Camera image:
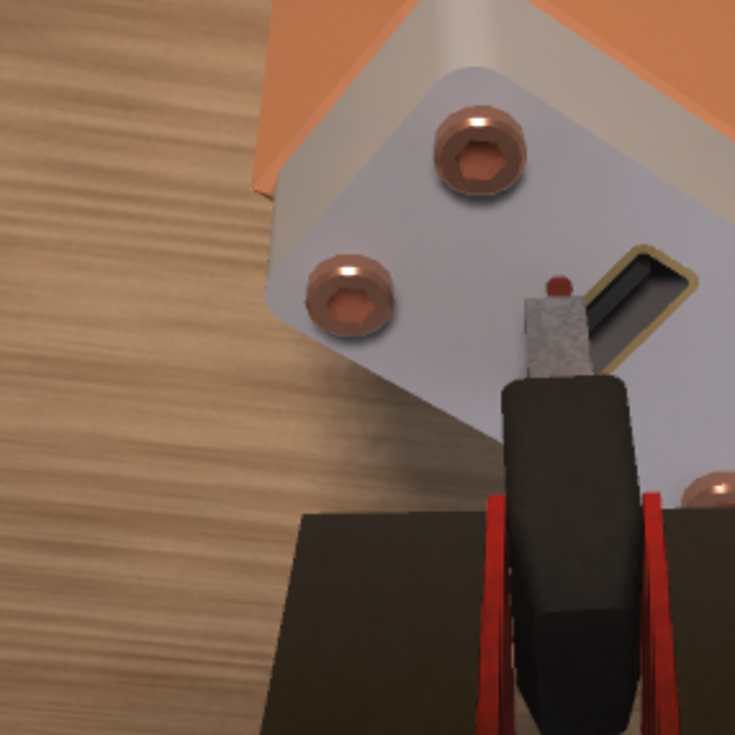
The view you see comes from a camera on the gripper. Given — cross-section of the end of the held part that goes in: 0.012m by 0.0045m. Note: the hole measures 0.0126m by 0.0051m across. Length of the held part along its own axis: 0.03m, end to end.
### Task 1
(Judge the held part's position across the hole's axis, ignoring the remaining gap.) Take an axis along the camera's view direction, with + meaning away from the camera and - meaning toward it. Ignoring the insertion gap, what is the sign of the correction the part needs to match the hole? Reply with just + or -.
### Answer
-
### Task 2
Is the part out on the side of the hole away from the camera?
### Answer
Yes
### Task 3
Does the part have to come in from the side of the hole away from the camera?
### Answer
Yes
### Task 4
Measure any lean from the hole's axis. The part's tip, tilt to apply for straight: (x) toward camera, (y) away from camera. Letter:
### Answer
y
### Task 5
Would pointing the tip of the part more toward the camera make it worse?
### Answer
Yes
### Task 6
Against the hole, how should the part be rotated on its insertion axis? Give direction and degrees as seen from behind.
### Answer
Clockwise 40°
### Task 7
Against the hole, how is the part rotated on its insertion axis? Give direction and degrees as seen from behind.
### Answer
Anticlockwise 40°
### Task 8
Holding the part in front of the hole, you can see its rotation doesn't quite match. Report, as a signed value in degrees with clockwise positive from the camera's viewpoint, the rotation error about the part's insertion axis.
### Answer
-40 degrees
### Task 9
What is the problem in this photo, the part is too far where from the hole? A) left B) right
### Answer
A
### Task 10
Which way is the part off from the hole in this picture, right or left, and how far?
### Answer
Left, 4.7 mm
